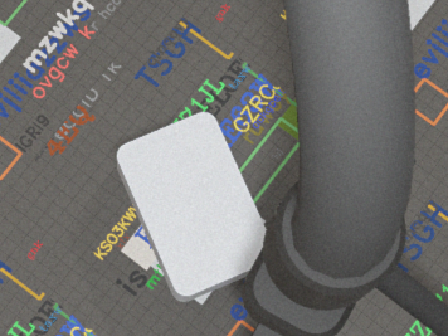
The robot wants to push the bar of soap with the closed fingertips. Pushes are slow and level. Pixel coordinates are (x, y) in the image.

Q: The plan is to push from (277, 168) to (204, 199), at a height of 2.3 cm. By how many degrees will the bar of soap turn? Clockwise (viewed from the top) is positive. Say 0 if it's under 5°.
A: 0
